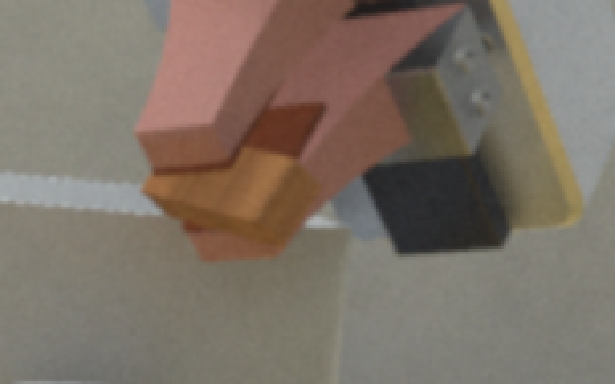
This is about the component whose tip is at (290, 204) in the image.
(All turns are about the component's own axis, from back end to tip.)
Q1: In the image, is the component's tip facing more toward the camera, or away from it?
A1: Toward

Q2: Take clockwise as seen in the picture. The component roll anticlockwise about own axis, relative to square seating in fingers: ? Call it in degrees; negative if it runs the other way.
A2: 17
